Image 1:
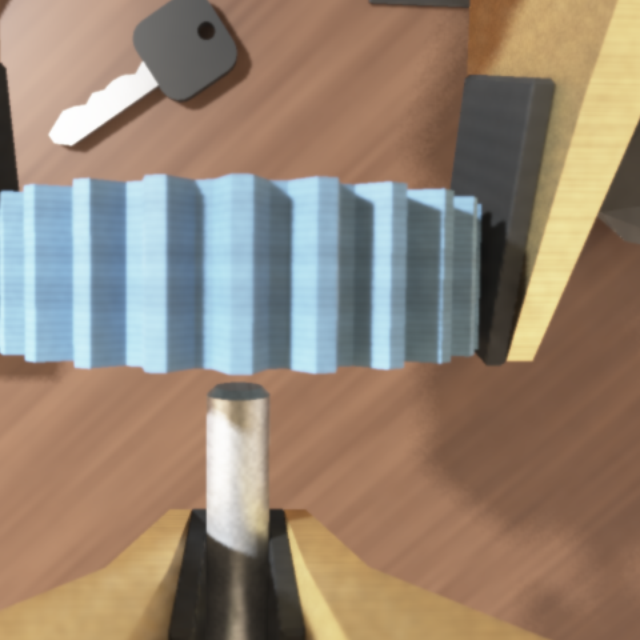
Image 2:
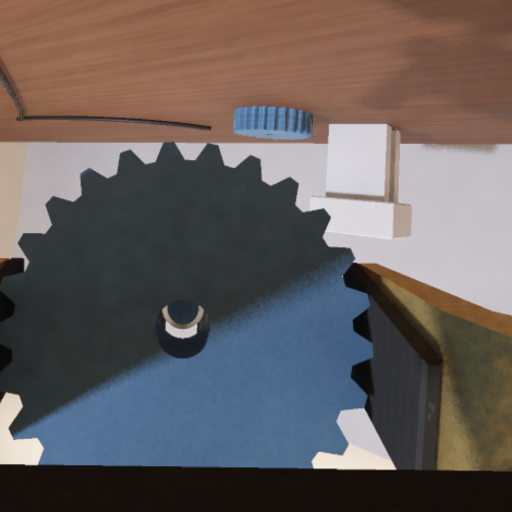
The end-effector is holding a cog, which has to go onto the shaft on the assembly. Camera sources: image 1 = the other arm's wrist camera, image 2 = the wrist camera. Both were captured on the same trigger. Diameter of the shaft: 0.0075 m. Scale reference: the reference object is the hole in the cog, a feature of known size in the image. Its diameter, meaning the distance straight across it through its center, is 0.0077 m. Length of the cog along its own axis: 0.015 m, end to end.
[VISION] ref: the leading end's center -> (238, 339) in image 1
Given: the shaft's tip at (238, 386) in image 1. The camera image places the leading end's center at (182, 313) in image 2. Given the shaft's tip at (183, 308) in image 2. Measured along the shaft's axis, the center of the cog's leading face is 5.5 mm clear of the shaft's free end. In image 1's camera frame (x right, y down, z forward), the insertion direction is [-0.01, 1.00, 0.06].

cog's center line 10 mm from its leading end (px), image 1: (239, 254)
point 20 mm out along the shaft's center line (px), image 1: (239, 215)
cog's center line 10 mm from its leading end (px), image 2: (182, 323)
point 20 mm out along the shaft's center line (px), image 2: (182, 328)
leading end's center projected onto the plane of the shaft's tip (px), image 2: (182, 308)
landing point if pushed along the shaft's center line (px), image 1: (238, 386)
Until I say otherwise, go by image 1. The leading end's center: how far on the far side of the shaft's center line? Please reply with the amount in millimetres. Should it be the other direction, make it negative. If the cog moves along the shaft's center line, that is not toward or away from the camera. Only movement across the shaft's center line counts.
-0.1
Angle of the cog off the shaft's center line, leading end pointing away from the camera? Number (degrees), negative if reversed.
-0.8
